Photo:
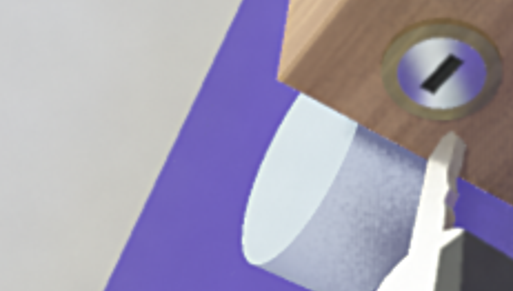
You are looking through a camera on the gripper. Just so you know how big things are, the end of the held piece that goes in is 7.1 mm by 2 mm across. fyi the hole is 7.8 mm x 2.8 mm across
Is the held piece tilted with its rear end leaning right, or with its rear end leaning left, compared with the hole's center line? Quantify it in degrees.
7° left
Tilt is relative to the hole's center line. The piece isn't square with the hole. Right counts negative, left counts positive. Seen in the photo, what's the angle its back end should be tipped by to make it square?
-7°
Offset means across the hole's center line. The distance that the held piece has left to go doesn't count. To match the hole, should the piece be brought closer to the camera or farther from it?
Closer
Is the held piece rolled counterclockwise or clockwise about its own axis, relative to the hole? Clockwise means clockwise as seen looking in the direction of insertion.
clockwise
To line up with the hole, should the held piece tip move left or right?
left
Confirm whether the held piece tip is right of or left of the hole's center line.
right
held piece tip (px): [451, 138]
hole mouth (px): [441, 74]
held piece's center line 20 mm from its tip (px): [434, 227]
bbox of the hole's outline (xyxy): [418, 52, 465, 95]
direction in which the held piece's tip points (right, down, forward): [0.13, -0.70, 0.70]
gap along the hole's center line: 1.8 mm
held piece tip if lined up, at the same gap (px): [441, 81]
